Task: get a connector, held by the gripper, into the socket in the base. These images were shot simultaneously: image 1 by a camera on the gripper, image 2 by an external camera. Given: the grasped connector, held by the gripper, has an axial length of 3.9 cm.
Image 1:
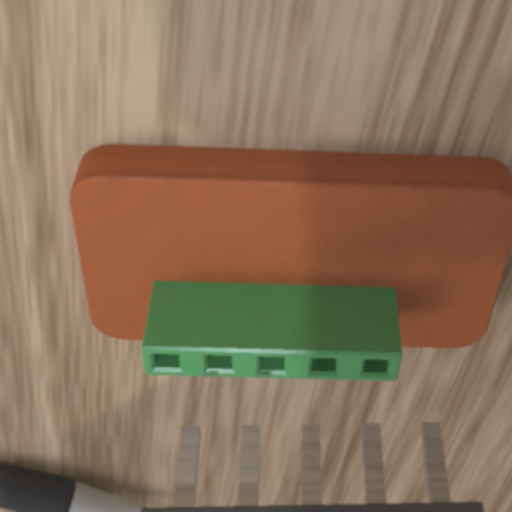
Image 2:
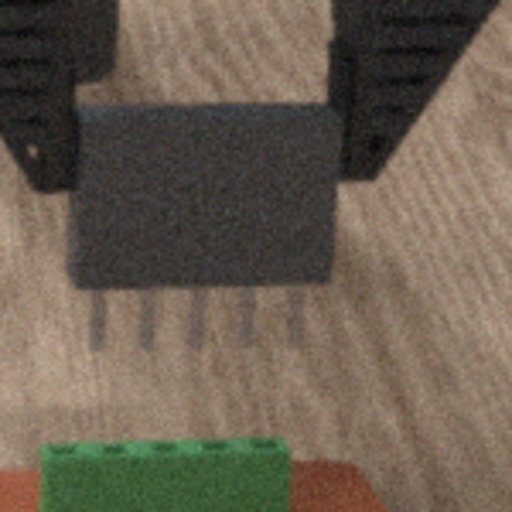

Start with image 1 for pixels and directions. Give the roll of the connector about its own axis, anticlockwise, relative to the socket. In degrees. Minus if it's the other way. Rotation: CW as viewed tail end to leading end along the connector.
3
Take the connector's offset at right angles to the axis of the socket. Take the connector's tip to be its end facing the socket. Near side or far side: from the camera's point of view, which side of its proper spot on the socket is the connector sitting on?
Near side
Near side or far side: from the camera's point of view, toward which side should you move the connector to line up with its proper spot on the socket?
Far side
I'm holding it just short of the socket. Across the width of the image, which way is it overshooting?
To the right.
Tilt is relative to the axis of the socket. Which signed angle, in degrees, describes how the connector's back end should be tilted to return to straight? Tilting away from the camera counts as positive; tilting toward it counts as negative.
-3°
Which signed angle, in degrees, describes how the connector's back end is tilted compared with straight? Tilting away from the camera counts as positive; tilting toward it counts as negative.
+3°
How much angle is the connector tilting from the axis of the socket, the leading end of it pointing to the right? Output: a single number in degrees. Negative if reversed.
-1
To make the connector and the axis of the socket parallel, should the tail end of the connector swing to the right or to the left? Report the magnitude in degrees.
1° left
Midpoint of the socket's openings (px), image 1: [272, 365]
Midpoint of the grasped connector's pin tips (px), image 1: [311, 428]
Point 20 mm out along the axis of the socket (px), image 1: [266, 501]
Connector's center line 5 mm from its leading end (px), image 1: [311, 466]
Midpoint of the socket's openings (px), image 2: [165, 446]
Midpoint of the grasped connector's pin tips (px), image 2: [194, 346]
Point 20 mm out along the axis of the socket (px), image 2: [168, 325]
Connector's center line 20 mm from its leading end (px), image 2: [201, 226]
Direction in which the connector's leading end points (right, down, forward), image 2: [-0.05, 0.93, 0.35]
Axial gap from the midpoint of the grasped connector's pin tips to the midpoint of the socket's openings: 14.0 mm
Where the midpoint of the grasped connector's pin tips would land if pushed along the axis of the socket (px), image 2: [192, 429]
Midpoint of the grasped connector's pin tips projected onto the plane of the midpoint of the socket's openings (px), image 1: [311, 336]
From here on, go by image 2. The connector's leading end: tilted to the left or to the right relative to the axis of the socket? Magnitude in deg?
1° left
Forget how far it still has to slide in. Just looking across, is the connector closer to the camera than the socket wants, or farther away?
farther away
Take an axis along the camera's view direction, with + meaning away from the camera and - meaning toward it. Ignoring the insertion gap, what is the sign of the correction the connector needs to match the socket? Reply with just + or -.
-
